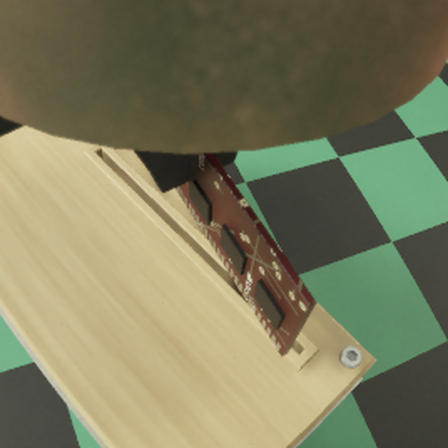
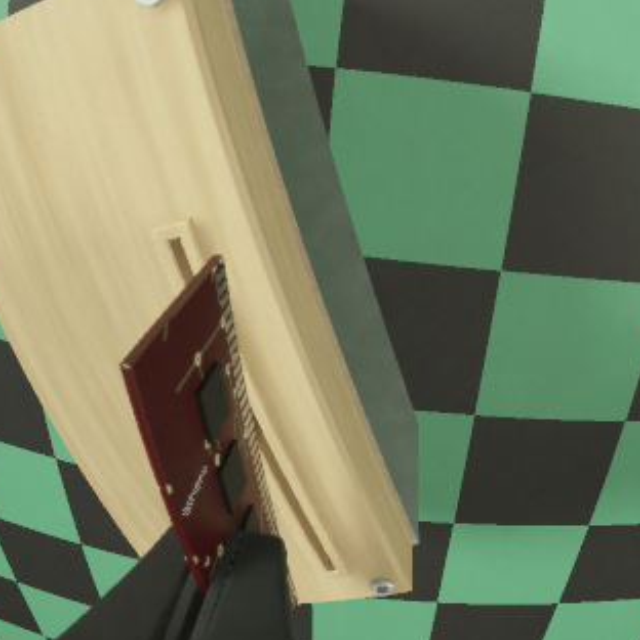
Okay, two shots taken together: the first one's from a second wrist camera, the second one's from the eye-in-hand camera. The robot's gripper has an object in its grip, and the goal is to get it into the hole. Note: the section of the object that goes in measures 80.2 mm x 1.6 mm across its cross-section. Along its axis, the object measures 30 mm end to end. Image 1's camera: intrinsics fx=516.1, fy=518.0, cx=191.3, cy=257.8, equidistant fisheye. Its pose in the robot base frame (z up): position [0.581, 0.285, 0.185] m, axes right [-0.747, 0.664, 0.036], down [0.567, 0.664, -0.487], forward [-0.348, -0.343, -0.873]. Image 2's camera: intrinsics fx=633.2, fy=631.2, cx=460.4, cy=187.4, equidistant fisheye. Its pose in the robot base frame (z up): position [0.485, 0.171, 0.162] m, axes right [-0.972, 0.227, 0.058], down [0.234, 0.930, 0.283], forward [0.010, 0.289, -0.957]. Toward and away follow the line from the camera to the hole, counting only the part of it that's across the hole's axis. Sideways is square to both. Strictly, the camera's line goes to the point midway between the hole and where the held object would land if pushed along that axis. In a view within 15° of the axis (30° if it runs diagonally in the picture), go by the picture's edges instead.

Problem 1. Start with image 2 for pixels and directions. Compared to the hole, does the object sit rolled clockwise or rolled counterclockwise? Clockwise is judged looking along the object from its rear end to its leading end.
clockwise
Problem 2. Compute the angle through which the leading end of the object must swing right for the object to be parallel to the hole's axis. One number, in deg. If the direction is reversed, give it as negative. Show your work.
Leading end at (259, 464)
10 mm back along its center line: (243, 504)
If it were straight, that would be at (247, 504)
The difference has a component of 3.0 px left
At about 6.22 px/mm, that's 3.0 / 6.22 = 0.5 mm
Its rear end leans asin(0.5 / 10) = 3° that way, so its leading end points right
Answer: -3
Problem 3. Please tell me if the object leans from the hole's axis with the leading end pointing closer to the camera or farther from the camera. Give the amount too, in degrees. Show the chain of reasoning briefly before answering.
If it were straight, the object would be seen about 44° from end-on
It's seen about 46° from end-on
Its rear end leans 46 - 44 = 2° farther from the camera, so its leading end points closer to the camera
Answer: 2 deg closer
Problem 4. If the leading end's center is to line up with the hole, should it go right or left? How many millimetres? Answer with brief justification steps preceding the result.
Leading end at (259, 464), hole at (259, 437)
Gap along the axis ≈ 8.5 mm
Pushed straight in, it lands at (268, 435)
Its miss has a component of 7.9 px right
Scale that way ≈ 5.42 px/mm
Offset = 7.9 / 5.42 = 1.5 mm
Answer: 1.5 mm left
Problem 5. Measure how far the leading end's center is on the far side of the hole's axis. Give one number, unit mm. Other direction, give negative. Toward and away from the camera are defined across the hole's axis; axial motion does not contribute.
-1.3
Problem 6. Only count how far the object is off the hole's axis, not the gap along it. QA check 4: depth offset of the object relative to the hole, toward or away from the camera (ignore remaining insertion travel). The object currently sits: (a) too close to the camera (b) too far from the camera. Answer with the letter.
a
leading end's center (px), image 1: (196, 216)
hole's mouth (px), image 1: (190, 239)
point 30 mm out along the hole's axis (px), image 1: (194, 165)
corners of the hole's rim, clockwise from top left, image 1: (98, 154), (104, 150), (302, 344), (296, 350)
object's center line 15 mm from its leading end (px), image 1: (196, 181)
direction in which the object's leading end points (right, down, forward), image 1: [0.01, 0.45, 0.89]
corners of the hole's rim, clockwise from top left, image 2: (170, 249), (181, 246), (334, 568), (325, 569)
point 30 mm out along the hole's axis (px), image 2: (220, 557)
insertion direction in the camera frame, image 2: [-0.06, -0.28, 0.96]
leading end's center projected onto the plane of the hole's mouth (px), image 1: (195, 234)
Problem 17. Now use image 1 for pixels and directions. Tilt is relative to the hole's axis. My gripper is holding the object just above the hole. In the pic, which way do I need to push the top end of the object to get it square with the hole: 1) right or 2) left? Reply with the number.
1
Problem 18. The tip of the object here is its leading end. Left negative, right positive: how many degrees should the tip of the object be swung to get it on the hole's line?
-2°
